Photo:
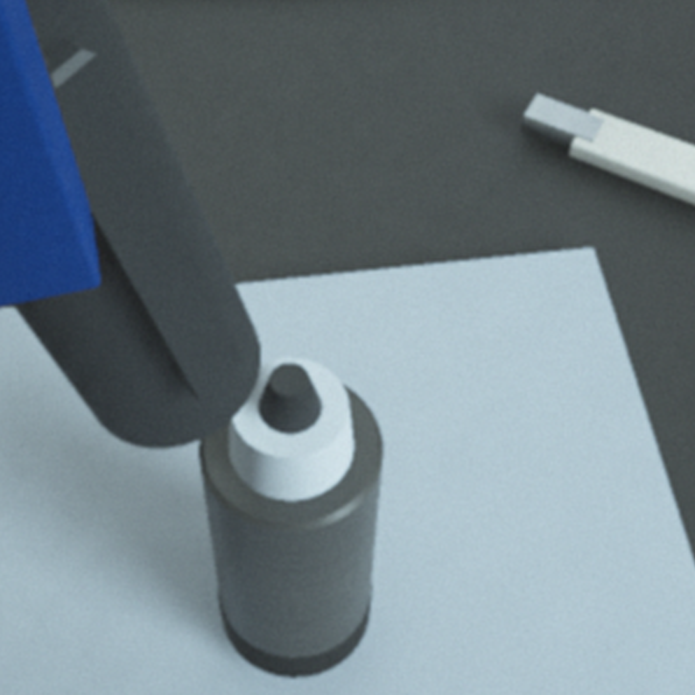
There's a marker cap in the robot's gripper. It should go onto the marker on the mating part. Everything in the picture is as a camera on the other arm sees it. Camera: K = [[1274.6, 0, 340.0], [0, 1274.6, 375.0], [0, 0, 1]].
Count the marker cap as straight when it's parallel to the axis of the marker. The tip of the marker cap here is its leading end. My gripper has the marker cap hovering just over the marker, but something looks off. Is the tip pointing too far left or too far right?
Too far right.
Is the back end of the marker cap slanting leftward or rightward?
It slants leftward.
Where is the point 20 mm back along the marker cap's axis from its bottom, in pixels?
[98, 239]
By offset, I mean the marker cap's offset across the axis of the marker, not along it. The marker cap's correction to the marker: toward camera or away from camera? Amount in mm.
Away from camera, 2.5 mm.
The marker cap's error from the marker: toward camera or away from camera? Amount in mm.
Toward camera, 2.5 mm.
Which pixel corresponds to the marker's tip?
[289, 378]
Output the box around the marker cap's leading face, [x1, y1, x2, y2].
[87, 293, 262, 449]
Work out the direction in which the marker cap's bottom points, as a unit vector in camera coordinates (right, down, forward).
[0.18, 0.49, 0.85]
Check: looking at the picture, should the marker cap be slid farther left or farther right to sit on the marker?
Farther right
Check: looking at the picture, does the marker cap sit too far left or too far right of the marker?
Too far left
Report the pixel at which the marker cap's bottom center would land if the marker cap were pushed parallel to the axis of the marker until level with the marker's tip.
[180, 411]
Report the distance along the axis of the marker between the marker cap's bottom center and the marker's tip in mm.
7.3 mm
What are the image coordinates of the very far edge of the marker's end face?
[287, 362]
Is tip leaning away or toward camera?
away
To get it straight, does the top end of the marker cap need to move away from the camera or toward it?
Away
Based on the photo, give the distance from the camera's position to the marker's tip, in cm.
12.3 cm
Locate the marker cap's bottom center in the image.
[173, 368]
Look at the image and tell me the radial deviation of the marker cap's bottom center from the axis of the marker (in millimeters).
10.9 mm
